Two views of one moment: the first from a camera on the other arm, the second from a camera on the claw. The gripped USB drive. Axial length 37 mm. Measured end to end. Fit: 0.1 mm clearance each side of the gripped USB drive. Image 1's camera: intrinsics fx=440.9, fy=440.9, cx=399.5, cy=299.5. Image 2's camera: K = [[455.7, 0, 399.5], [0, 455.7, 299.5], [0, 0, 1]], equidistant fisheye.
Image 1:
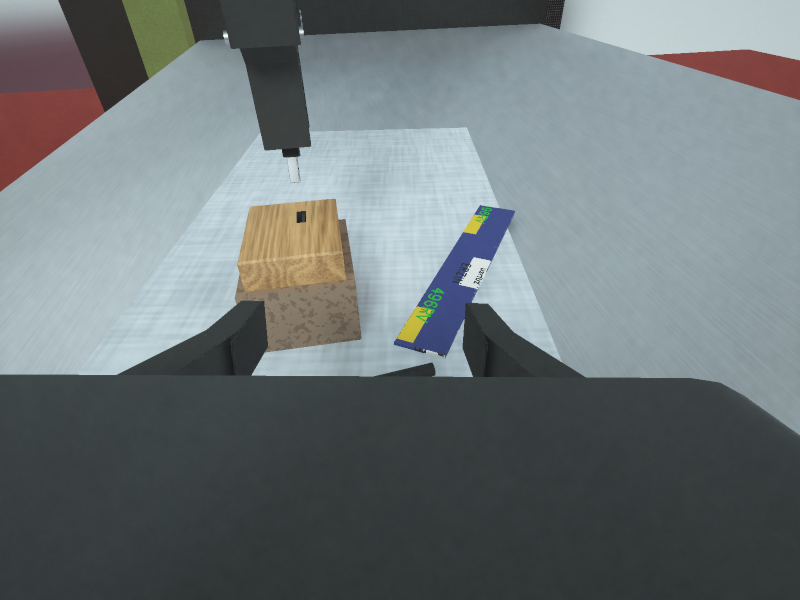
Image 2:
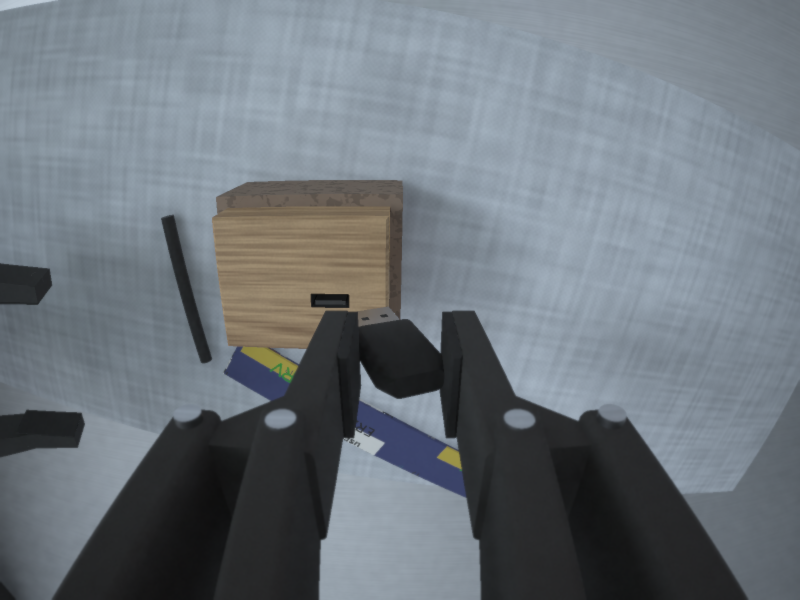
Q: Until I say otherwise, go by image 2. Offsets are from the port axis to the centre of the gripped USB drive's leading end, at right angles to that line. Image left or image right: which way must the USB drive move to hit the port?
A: Image left

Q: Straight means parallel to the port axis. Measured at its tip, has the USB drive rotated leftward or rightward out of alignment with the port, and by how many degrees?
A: Leftward, 20°

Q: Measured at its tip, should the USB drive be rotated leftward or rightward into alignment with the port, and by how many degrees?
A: Rightward, 20°

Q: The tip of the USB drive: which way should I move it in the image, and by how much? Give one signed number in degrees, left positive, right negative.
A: -20°

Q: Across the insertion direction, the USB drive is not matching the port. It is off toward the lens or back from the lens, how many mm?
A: Toward the lens, 4 mm.

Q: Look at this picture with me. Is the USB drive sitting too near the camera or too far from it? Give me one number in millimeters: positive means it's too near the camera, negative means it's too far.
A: +4 mm

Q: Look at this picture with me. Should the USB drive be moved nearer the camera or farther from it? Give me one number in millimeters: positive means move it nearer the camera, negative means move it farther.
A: -4 mm
